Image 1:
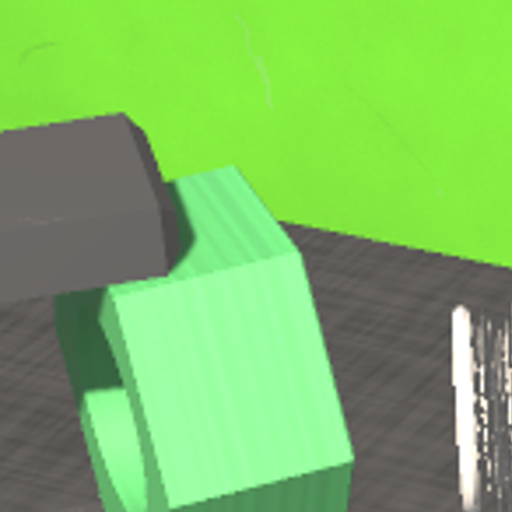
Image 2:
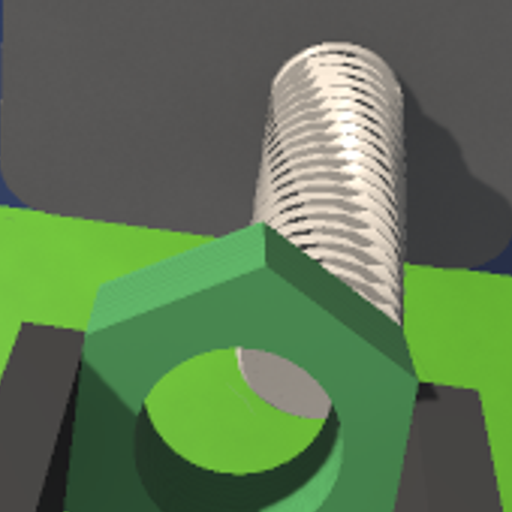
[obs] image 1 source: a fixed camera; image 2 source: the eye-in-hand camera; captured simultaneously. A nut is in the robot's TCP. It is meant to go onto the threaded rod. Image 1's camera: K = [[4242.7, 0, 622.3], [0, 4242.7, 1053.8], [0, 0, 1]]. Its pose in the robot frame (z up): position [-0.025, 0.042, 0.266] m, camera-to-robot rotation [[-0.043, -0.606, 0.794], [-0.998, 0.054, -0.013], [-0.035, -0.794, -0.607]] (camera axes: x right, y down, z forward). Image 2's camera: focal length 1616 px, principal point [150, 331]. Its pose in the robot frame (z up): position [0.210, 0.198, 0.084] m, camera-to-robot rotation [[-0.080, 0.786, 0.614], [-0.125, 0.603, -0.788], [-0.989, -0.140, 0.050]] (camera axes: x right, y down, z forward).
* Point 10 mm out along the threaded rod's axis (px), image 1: [350, 417]
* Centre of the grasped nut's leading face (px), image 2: [237, 386]
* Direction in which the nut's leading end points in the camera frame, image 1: [0.93, -0.28, 0.25]
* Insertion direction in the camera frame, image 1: [1.00, -0.05, 0.01]
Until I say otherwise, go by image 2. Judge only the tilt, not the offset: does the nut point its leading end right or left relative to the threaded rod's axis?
Left
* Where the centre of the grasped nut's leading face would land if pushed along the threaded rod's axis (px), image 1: [453, 358]
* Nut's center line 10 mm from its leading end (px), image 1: [184, 393]
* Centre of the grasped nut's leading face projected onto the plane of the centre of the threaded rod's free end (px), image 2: [248, 304]
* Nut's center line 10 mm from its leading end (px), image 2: [237, 420]
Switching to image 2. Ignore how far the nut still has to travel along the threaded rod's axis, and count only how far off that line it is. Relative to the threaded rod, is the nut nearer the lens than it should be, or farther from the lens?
Nearer
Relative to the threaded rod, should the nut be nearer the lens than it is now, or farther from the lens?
Farther
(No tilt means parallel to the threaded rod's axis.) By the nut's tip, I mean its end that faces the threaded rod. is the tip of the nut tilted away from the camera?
yes
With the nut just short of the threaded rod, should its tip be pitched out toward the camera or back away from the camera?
Out toward the camera
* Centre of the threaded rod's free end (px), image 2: [318, 359]
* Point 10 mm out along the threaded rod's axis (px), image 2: [314, 414]
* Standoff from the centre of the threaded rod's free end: 14.8 mm
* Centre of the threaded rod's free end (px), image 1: [458, 411]
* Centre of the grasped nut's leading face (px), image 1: [289, 366]
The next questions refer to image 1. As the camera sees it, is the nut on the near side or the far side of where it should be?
the near side
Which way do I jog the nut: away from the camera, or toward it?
away
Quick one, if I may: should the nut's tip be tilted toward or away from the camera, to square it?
Toward
